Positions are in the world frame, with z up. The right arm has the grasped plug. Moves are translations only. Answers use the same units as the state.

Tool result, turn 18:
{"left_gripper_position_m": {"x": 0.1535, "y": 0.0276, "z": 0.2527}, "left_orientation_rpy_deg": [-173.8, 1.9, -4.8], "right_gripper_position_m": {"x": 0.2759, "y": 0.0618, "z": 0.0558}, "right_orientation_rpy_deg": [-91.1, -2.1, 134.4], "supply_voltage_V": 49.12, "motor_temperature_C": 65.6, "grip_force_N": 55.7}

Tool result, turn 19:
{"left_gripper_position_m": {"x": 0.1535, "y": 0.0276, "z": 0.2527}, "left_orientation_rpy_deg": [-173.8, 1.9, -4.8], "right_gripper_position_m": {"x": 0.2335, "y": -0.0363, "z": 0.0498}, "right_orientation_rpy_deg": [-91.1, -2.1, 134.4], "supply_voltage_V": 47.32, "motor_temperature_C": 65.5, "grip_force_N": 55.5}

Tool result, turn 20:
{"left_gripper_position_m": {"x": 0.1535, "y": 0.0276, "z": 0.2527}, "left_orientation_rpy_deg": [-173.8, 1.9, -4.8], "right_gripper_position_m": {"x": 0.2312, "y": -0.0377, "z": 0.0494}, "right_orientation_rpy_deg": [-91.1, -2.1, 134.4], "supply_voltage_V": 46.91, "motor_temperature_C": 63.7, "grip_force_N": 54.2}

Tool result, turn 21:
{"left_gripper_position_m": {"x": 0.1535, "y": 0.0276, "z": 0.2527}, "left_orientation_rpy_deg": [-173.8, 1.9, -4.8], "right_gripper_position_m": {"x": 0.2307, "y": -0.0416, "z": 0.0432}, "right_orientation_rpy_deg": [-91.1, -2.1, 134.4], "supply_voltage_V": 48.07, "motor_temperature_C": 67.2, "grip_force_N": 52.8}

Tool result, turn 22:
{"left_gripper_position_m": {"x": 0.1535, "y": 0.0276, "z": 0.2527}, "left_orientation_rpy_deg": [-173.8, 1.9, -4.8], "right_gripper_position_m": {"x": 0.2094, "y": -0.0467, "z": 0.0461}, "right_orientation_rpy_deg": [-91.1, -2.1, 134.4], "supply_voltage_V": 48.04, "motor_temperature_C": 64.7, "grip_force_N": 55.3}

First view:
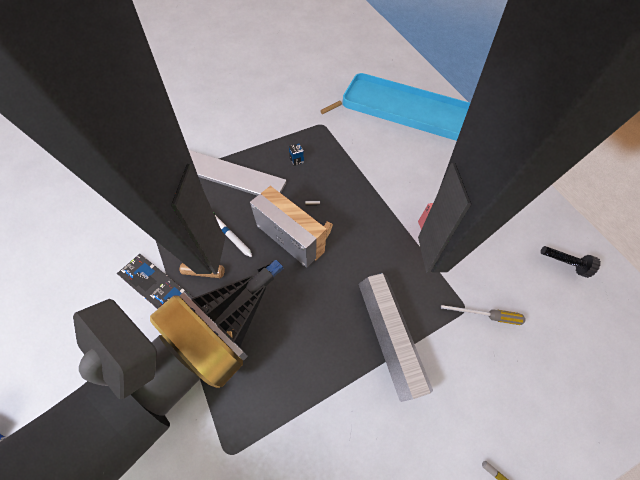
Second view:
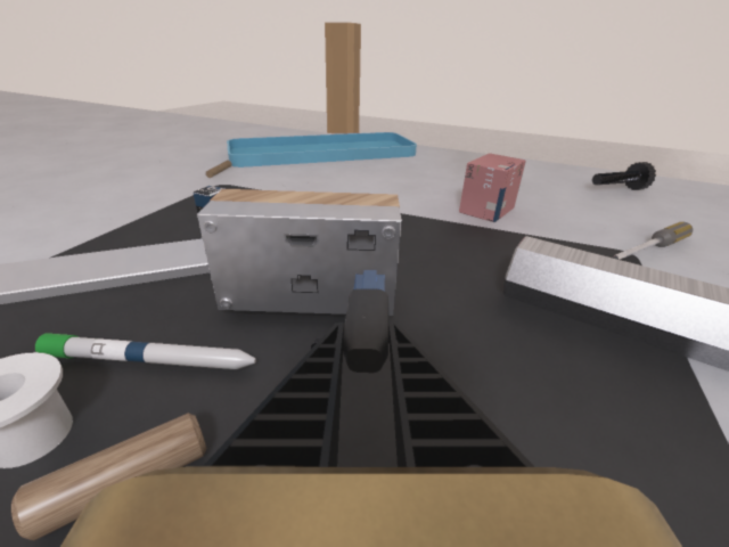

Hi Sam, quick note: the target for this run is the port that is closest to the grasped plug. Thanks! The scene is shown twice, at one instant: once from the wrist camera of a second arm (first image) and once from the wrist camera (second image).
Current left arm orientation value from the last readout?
[-173.8, 1.9, -4.8]
